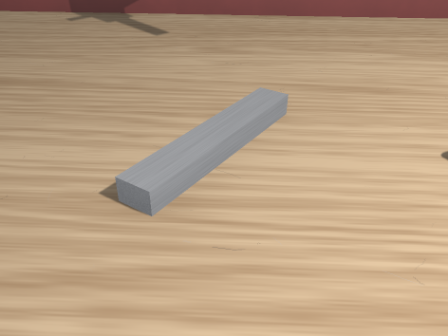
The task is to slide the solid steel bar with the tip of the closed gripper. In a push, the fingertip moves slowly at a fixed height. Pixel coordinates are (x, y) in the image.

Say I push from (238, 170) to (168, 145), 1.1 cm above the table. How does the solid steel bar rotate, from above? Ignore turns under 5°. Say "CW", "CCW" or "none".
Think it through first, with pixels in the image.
In the image, it goes mostly left.
The center of mass is at (216, 139).
The push's line passes below the center of mass.
Pushing left, below the center of mass, turns it clockwise.
Answer: CW
